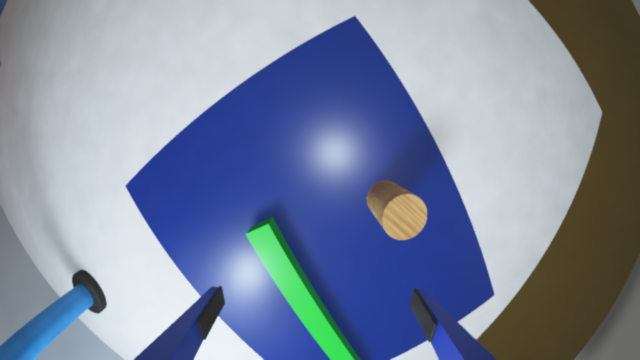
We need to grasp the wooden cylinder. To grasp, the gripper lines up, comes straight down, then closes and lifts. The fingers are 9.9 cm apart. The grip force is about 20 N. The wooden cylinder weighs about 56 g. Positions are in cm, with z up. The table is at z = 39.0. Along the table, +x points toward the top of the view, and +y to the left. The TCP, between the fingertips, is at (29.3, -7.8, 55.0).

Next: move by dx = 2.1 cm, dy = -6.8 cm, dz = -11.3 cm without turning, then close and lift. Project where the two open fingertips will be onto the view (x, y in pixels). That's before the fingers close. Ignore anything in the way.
(338, 204) and (438, 203)

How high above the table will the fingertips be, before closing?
4.7 cm

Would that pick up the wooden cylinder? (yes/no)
yes

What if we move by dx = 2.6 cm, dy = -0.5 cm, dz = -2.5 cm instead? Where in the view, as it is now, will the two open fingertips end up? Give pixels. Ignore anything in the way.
(240, 233) and (412, 234)

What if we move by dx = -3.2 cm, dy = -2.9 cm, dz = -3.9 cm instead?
(288, 302) and (423, 297)

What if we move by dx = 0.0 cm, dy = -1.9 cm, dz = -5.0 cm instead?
(273, 255) and (412, 254)

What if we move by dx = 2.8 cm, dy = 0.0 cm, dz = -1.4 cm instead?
(224, 238) and (410, 240)

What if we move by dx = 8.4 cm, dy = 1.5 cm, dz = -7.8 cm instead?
(232, 134) and (364, 134)

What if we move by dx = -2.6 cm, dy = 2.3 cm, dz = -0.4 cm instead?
(199, 319) and (363, 329)

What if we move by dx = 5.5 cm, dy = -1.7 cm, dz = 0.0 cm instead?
(242, 193) and (456, 195)

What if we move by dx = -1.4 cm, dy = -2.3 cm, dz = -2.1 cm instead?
(273, 296) and (429, 291)
